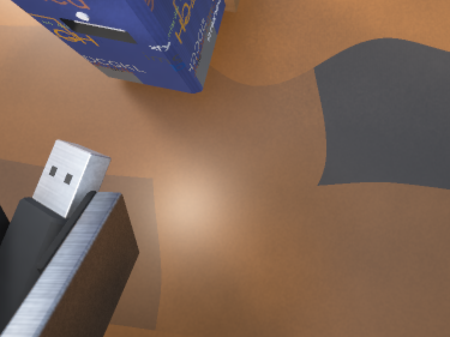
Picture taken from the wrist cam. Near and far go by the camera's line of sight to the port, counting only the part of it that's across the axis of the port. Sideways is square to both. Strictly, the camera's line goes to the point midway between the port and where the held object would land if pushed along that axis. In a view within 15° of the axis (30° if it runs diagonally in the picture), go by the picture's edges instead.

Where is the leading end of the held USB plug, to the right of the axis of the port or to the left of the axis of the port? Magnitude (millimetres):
right, 4.0 mm
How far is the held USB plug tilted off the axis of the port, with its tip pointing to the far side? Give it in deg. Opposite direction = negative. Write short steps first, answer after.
Tip at (83, 148)
20 mm back along its center line: (42, 251)
If it were straight, that would be at (46, 256)
The difference has a component of 3.2 px to the far side
At about 1.22 px/mm, that's 3.2 / 1.22 = 2.6 mm
Its tail end leans asin(2.6 / 20) = 7° that way, so its tip points to the near side
Answer: -7
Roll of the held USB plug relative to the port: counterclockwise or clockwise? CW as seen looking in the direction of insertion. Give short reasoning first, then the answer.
Across its tip, its midline runs from (72, 145) to (94, 150)
Matched to the port, that would run from (76, 147) to (90, 149)
So it's rolled about 27° counterclockwise
Answer: counterclockwise
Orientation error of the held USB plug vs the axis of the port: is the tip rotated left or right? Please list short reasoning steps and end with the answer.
Tip at (83, 148)
20 mm back along its center line: (42, 251)
If it were straight, that would be at (46, 256)
The difference has a component of 5.9 px left
At about 6.42 px/mm, that's 5.9 / 6.42 = 0.9 mm
Its tail end leans asin(0.9 / 20) = 3° that way, so its tip points right
Answer: right
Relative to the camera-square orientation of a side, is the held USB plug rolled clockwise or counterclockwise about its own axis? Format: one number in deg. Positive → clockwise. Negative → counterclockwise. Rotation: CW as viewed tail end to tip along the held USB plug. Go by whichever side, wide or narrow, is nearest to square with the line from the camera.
+33
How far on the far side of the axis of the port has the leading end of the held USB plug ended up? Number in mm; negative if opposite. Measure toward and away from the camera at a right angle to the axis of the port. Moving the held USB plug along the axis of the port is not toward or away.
+6.9
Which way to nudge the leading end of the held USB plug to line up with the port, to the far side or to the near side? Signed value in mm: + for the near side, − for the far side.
+6.9
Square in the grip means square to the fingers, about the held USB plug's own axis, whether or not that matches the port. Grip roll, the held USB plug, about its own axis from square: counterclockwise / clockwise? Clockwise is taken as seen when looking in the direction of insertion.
counterclockwise
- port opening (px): (99, 31)
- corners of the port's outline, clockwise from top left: (57, 17), (126, 30), (138, 44), (74, 32)
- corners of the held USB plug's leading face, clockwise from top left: (56, 138), (77, 144), (112, 158), (90, 153)
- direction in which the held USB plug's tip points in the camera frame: [0.30, -0.94, 0.14]
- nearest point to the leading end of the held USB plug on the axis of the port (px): (59, 140)
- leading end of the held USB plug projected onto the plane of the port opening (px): (117, 50)
